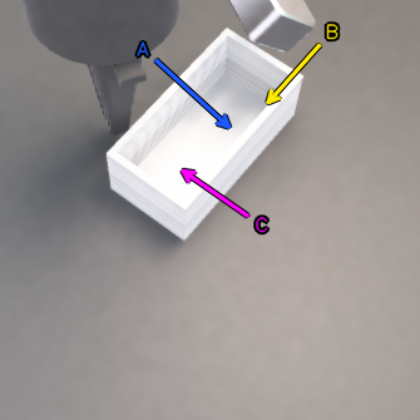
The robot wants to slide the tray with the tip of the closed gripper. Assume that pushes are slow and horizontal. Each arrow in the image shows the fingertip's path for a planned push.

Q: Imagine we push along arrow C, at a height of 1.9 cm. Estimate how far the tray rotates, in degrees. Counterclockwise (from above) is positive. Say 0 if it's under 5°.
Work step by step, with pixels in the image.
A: The push goes from [247, 215] to [183, 171].
In the image, it goes mostly left.
The center of mass is at [205, 136].
The push's line passes below the center of mass.
Pushing left, below the center of mass, turns it clockwise.
Answer: -27
